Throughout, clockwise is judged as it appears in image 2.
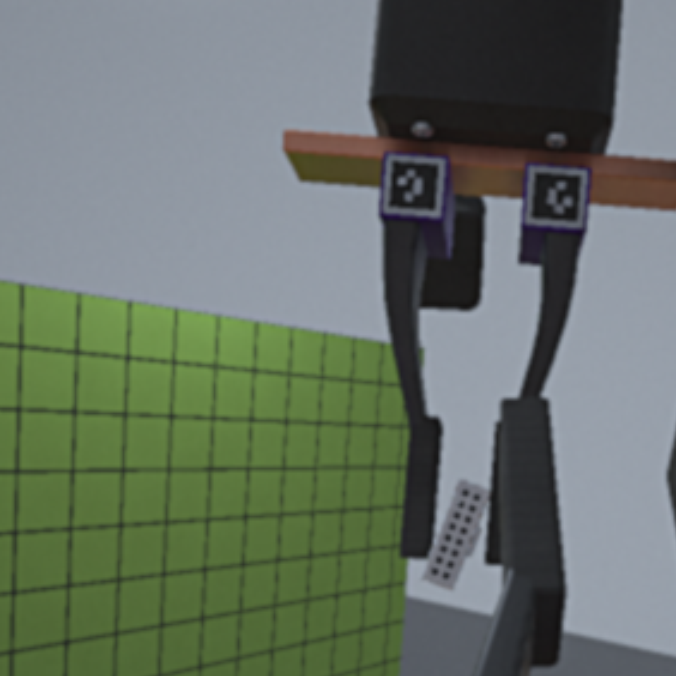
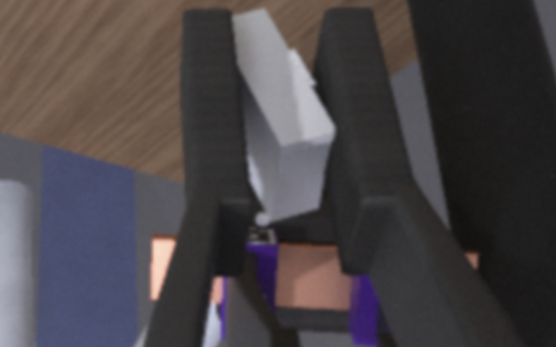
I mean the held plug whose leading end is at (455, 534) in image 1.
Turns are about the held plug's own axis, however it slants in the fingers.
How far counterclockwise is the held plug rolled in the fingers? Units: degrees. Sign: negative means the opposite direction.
+17
